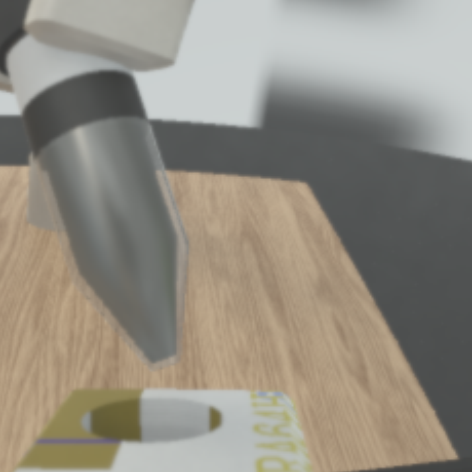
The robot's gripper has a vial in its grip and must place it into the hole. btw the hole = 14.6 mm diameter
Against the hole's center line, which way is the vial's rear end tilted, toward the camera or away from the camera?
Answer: Away
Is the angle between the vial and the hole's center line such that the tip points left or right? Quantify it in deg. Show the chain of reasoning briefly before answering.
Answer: Tip at (166, 366)
30 mm back along its center line: (79, 102)
If it were straight, that would be at (174, 63)
The difference has a component of 97.1 px left
At about 10.03 px/mm, that's 97.1 / 10.03 = 9.7 mm
Its rear end leans asin(9.7 / 30) = 19° that way, so its tip points right
Answer: Right, 19 degrees
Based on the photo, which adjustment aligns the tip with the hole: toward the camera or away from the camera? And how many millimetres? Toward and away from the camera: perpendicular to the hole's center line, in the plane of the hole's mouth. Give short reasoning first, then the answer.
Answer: Tip at (166, 366), hole at (152, 418)
Gap along the axis ≈ 5.1 mm
Pushed straight in, it lands at (166, 415)
Its miss has a component of 2.6 px away from the camera
Scale that way ≈ 3.04 px/mm
Offset = 2.6 / 3.04 = 0.9 mm
Answer: Toward, 0.9 mm
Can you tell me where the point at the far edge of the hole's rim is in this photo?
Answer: (153, 397)
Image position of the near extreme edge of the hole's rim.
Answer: (152, 442)
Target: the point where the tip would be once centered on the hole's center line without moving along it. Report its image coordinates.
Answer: (152, 369)
